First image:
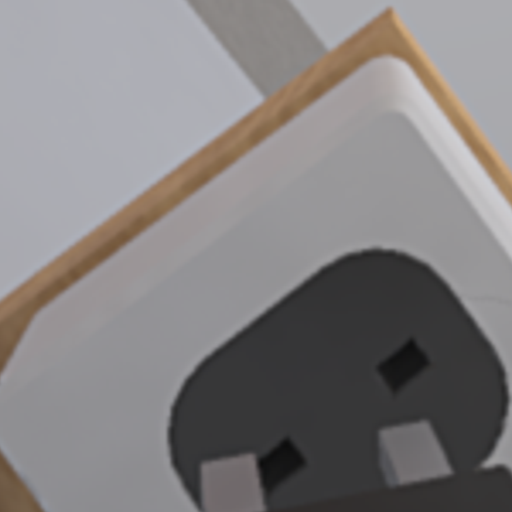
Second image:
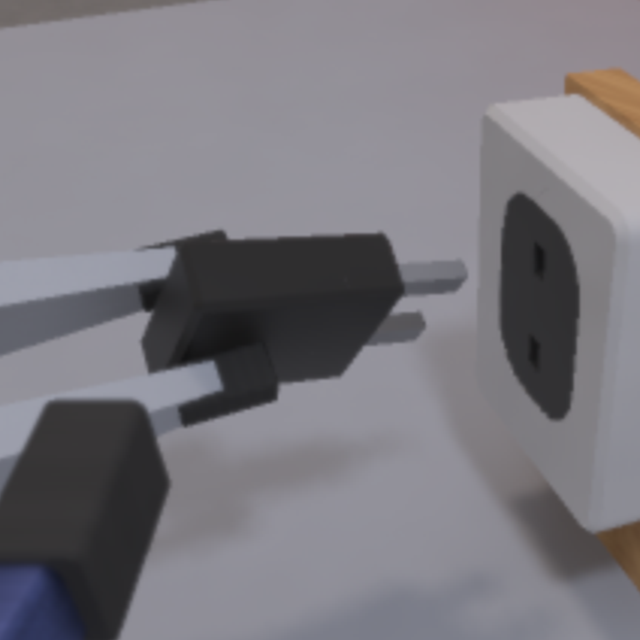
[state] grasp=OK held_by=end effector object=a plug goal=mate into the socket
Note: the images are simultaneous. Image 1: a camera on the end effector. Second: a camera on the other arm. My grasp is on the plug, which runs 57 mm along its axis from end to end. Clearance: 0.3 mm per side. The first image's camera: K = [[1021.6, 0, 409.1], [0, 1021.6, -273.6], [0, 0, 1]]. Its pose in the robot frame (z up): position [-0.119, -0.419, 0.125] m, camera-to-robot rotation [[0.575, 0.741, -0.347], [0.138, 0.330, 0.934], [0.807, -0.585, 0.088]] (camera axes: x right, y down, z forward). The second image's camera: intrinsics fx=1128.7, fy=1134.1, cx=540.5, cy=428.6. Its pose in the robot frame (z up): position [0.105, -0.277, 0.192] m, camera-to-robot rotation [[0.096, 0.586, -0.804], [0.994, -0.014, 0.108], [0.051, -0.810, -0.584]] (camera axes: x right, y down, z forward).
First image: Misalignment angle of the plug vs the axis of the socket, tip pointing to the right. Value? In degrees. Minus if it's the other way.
-11
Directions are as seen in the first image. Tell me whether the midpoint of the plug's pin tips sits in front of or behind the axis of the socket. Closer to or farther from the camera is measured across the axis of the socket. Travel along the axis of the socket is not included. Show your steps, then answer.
The first image: tip at [317, 456], socket at [340, 416]
The second image: tip at [439, 302], socket at [536, 309]
Let g be the gap along the axis, d the offset away from the first image's camera, and s the offset to the right in the first image
s ≈ -3.0 mm
In the first image it looks 3.9 mm out along the axis: 0.52 g + 0.86 d + 0.01 s = 3.9
In the second image it looks 19.6 mm out along the axis: 0.92 g - 0.14 d - 0.37 s = 19.6
Solving: g = 19.0 mm, d = -6.9 mm
Final answer: In front
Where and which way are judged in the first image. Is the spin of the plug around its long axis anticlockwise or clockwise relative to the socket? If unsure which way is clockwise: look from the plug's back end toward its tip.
Clockwise
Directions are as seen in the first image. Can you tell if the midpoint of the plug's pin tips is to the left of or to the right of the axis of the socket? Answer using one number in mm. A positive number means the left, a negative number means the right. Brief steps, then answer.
Tip at [317, 456], socket at [340, 416]
Gap along the axis ≈ 19.0 mm
Pushed straight in, it lands at [319, 367]
Its miss has a component of 21.4 px to the left
Scale that way ≈ 7.05 px/mm
Offset = 21.4 / 7.05 = 3.0 mm
Final answer: 3.0
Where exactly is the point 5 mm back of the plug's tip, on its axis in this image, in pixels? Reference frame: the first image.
[324, 482]
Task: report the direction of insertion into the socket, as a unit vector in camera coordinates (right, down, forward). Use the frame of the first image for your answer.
[-0.07, 0.05, 1.00]
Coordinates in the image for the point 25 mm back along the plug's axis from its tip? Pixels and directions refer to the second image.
[328, 311]
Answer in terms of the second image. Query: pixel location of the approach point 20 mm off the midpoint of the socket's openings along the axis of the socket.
[448, 326]
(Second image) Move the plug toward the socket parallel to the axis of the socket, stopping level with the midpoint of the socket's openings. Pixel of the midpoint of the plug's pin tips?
[521, 286]
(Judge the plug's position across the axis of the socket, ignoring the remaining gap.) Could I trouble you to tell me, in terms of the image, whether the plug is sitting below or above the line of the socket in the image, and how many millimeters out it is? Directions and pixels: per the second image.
Above, 5.3 mm
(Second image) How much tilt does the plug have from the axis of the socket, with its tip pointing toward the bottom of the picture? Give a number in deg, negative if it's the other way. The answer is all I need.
5
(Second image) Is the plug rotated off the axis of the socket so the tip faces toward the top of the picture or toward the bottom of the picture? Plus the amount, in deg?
5° down
